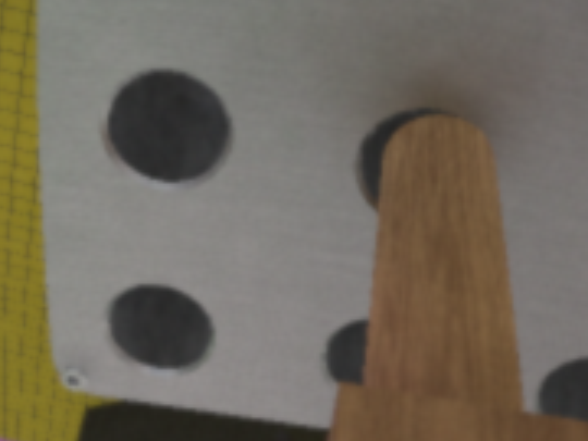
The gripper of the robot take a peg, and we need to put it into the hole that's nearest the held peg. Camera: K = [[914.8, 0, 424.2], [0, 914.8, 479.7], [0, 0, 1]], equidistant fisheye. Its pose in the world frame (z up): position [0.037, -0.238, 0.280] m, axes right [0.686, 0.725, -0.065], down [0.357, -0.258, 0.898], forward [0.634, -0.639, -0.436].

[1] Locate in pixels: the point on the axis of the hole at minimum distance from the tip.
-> [424, 170]
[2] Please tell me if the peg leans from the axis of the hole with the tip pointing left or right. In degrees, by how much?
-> 0.0°
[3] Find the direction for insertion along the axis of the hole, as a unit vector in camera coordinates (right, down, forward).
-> [0.00, -0.74, 0.68]
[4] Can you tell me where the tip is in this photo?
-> [439, 165]
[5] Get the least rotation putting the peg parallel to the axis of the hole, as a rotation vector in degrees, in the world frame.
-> [0, 0, 0]
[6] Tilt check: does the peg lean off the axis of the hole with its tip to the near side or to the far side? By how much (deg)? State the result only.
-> Far side, 0.1°
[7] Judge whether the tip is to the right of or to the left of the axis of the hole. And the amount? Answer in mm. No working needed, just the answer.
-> Right, 2.9 mm
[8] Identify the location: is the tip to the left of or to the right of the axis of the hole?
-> Right
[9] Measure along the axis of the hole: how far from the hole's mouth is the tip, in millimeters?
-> 0.2 mm
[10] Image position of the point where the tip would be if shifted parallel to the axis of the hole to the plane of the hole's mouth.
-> [439, 164]
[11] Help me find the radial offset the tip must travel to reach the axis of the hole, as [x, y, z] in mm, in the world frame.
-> [-1.1, -2.9, 0.5]
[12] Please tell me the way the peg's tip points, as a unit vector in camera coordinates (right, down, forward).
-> [0.00, -0.74, 0.68]
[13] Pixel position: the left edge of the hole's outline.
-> [361, 171]
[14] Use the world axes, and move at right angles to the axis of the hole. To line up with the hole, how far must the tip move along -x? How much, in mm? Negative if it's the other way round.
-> 1.1
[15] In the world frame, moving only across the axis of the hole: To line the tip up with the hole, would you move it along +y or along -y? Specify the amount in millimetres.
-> -y, 2.9 mm
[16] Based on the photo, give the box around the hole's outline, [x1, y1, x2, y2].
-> [361, 114, 486, 223]
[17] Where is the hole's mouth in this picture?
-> [424, 170]
